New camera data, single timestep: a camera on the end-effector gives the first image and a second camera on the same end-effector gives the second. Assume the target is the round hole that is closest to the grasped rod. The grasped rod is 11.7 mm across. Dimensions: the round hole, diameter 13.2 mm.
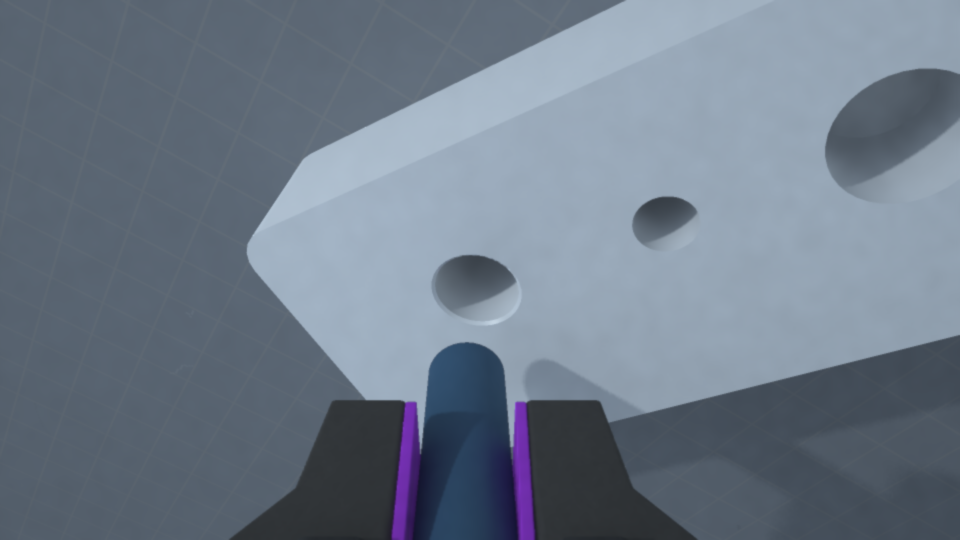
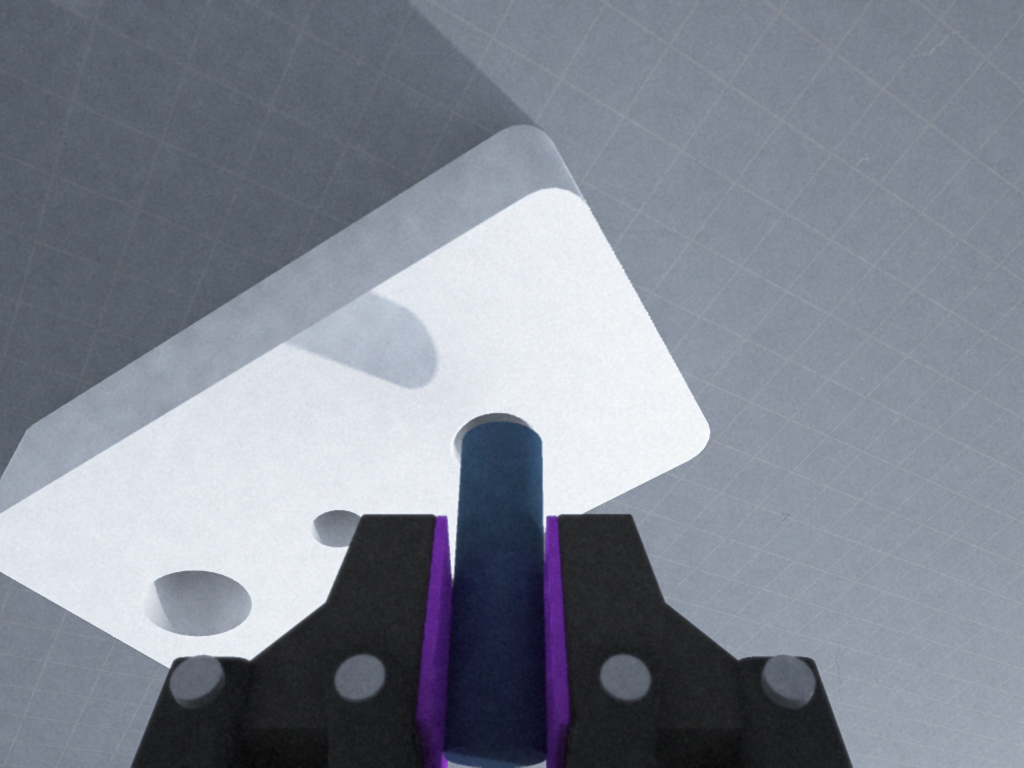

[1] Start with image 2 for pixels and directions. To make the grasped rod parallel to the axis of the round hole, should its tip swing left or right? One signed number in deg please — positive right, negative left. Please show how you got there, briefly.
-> Tip at [502, 444]
30 mm back along its center line: [497, 652]
If it were straight, that would be at [538, 618]
The difference has a component of 48.6 px left
At about 8.52 px/mm, that's 48.6 / 8.52 = 5.7 mm
Its back end leans asin(5.7 / 30) = 11° that way, so its tip points right
Final answer: -11
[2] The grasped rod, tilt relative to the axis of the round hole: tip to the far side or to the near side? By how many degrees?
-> Near side, 14°
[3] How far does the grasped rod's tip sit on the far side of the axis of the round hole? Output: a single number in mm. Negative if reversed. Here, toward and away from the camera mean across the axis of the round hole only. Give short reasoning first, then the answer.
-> Image 2: tip at [502, 444], round hole at [494, 446]
Image 1: tip at [466, 375], round hole at [476, 291]
Let g be the gap along the axis, d the offset away from image 2's camera, and s the offset to the right in image 2
s ≈ 1.3 mm
In image 2 it looks 0.0 mm out along the axis: 0.68 g + 0.74 d - 0.01 s = 0.0
In image 1 it looks 12.9 mm out along the axis: 0.65 g - 0.72 d + 0.24 s = 12.9
Solving: g = 9.6 mm, d = -8.8 mm
Final answer: -8.8
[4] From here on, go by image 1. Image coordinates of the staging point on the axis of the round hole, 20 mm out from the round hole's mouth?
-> [453, 384]
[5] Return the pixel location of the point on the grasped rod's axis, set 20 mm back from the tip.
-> [466, 456]
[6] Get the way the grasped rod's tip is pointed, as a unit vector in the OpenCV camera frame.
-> [-0.01, -0.39, 0.92]
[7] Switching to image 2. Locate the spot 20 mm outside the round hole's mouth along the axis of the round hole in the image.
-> [512, 540]
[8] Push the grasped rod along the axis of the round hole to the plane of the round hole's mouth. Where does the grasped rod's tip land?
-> [493, 403]
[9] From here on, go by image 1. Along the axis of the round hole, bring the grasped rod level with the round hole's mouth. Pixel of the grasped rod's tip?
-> [476, 333]
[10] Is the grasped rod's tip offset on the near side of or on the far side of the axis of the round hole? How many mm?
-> Far side, 8.8 mm
